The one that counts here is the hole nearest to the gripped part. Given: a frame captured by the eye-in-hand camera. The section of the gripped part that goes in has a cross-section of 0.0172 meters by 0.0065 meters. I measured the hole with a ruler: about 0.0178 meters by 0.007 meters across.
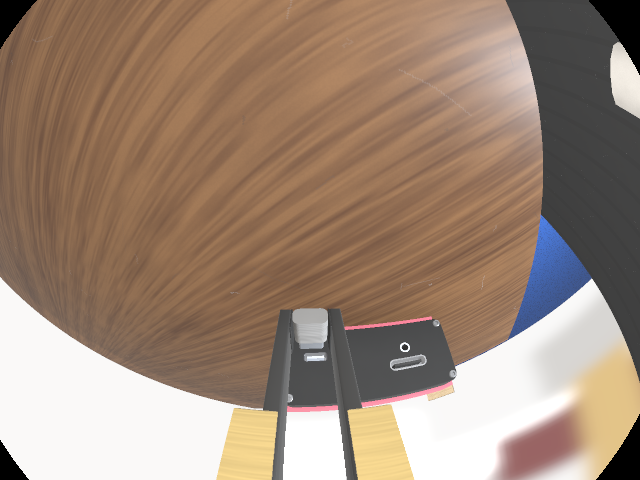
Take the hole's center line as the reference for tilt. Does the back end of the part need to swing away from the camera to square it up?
No

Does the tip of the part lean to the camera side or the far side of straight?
It leans to the camera side, by 10°.

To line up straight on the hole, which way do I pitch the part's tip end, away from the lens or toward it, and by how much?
Away from the lens, 10°

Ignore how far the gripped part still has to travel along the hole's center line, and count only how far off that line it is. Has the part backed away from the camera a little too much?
Yes

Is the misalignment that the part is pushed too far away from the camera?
Yes

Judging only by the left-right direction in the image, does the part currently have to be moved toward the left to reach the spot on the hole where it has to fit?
No

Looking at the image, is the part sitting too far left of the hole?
Yes

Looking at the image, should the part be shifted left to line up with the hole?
No
